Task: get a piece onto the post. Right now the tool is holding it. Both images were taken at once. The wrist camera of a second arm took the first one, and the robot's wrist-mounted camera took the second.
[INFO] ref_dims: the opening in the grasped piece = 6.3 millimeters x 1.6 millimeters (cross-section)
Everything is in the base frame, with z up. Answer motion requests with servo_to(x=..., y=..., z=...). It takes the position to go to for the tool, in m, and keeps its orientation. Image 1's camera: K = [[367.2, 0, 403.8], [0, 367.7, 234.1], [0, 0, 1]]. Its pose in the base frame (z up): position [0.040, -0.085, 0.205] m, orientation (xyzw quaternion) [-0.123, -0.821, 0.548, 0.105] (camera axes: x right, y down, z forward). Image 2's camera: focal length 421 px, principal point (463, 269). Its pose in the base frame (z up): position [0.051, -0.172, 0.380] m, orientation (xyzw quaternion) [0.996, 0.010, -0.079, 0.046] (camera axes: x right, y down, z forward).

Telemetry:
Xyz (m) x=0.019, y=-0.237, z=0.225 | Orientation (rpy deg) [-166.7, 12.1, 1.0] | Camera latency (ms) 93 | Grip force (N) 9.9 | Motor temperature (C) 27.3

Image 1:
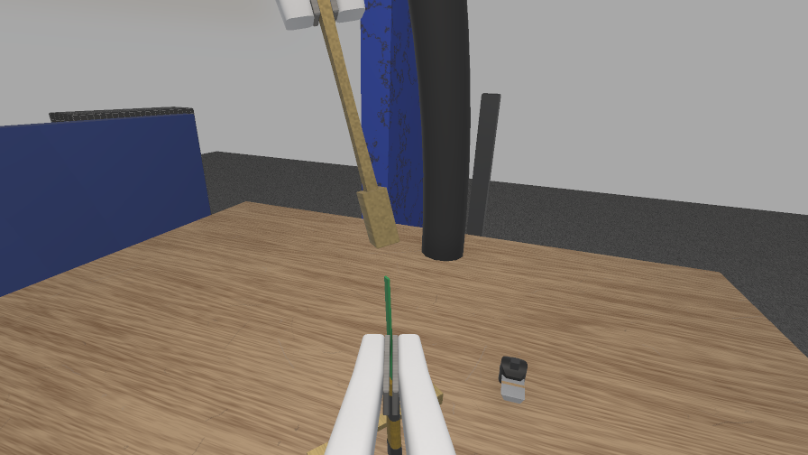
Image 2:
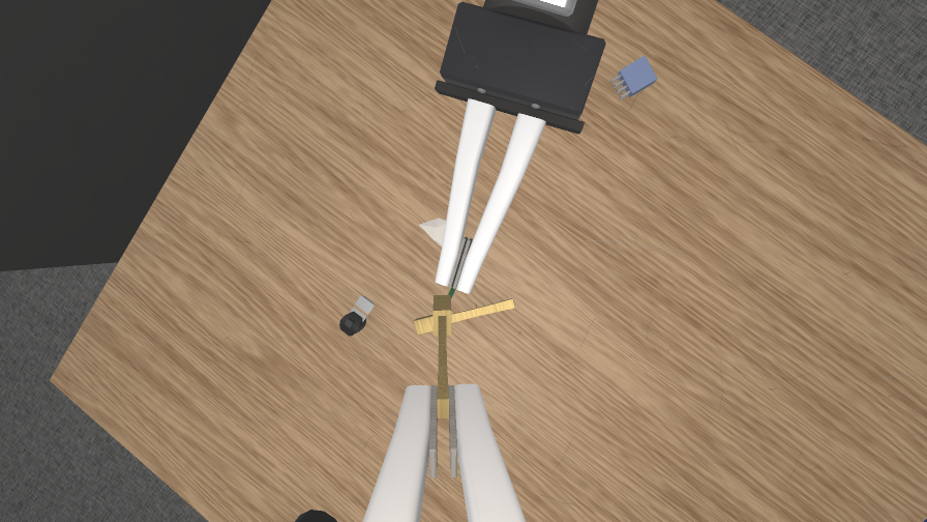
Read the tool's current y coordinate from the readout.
-0.237 m
